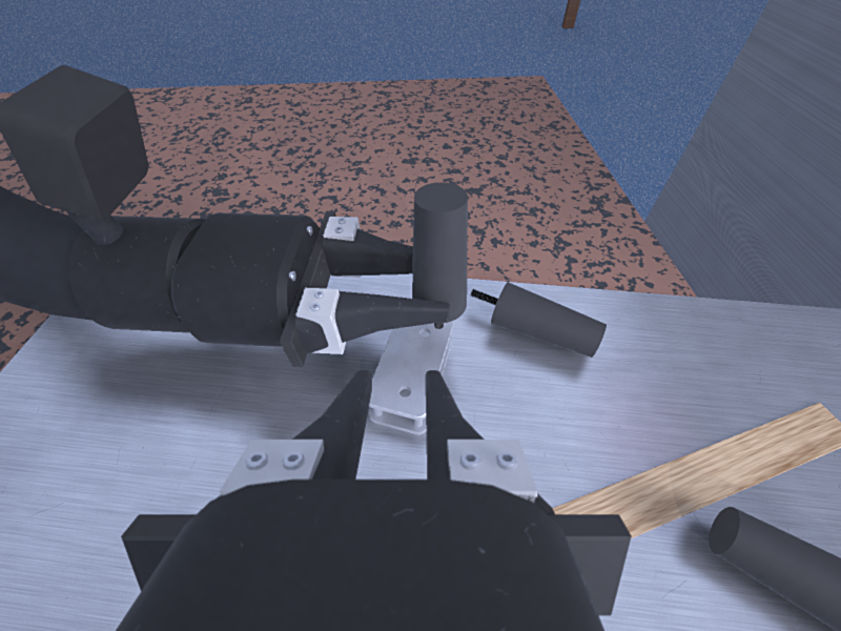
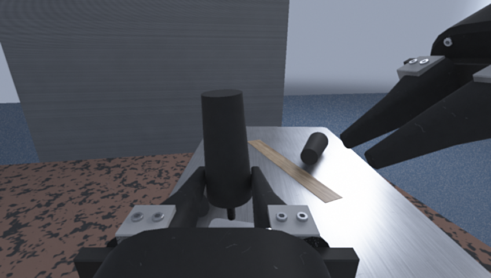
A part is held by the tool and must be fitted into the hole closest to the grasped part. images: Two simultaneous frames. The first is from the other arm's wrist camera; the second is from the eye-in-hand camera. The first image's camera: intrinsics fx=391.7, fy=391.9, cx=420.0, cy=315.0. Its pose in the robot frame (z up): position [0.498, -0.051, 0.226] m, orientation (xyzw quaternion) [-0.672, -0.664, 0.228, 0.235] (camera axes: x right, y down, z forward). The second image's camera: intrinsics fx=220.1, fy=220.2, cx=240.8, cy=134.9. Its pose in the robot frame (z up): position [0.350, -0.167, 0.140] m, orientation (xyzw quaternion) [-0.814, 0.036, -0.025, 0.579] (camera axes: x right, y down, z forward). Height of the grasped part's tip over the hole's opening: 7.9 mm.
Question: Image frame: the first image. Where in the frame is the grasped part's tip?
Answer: (439, 325)
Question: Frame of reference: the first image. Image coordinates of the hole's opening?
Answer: (425, 332)
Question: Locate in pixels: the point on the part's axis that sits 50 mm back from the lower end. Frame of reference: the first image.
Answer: (439, 264)
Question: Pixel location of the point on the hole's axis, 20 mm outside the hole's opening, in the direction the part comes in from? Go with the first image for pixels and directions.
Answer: (425, 312)
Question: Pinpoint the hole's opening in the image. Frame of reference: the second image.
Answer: (231, 235)
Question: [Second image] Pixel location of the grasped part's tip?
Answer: (231, 217)
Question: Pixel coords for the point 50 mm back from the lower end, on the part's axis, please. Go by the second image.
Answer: (226, 155)
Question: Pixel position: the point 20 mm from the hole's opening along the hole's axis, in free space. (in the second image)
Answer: (231, 211)
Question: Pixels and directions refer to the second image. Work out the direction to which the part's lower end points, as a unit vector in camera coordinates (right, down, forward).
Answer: [0.05, 0.93, 0.36]
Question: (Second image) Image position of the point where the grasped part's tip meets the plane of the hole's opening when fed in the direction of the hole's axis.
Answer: (231, 226)
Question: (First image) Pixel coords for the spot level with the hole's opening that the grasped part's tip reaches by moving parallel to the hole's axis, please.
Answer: (438, 333)
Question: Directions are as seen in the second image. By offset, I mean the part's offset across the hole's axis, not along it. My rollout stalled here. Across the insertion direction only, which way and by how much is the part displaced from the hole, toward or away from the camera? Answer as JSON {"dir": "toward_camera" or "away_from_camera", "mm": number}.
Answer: {"dir": "away_from_camera", "mm": 8}
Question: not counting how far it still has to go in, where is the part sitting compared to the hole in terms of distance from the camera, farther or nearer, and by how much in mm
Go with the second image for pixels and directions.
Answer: farther, 8 mm
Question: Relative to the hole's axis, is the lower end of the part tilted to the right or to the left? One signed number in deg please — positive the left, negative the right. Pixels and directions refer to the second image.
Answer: -2.8
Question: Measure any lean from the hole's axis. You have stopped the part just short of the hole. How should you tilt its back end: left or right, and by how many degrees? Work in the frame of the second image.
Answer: Right, 2.8°
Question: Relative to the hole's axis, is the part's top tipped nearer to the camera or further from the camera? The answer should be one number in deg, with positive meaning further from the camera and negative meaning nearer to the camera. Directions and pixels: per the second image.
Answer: -1.9
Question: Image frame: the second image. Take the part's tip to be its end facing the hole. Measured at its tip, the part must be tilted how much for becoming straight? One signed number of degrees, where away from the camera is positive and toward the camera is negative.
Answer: -1.9°
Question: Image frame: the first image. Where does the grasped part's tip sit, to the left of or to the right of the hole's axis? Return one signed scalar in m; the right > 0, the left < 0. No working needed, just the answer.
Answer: 0.008
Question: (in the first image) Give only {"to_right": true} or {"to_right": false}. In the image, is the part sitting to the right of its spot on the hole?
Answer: {"to_right": true}
